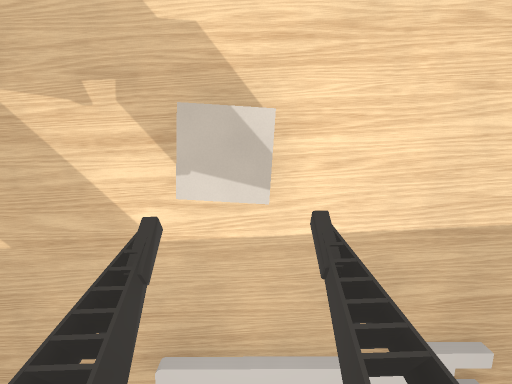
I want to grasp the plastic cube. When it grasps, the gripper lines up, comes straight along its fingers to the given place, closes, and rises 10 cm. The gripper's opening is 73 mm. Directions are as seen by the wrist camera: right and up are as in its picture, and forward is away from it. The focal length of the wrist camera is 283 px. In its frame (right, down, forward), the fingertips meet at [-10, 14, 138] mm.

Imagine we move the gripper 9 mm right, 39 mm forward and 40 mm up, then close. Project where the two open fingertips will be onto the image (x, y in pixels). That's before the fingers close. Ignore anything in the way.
[197, 152] and [313, 148]

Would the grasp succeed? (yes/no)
no
